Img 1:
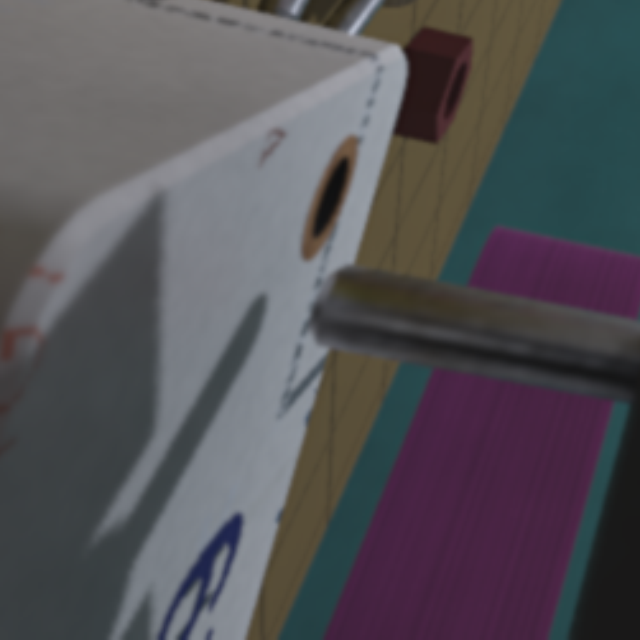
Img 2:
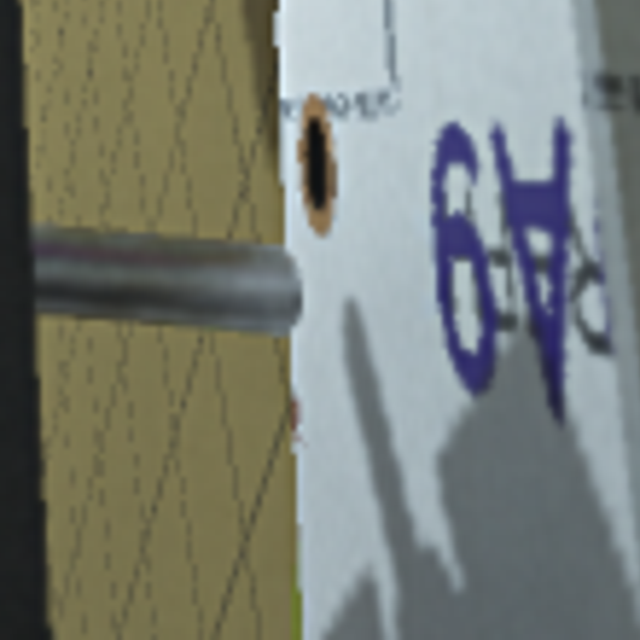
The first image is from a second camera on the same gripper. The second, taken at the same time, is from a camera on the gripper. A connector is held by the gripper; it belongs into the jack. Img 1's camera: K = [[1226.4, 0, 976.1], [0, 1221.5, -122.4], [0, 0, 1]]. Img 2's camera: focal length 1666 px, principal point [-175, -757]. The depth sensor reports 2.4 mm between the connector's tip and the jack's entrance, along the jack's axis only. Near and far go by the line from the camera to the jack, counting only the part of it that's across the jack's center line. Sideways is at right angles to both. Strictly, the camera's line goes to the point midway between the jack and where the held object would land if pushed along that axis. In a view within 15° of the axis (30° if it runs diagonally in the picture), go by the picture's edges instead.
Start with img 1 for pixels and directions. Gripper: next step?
Move the connector 5 mm toward the top of the picture and 4 mm to the far side. Then push it straight in.
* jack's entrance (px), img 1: [330, 196]
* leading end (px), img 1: [321, 302]
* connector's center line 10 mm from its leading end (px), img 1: [524, 340]
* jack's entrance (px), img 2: [317, 164]
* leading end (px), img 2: [295, 291]
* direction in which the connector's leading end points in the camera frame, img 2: [1.00, 0.08, -0.02]
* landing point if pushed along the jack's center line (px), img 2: [342, 296]
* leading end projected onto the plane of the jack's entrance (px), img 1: [271, 292]
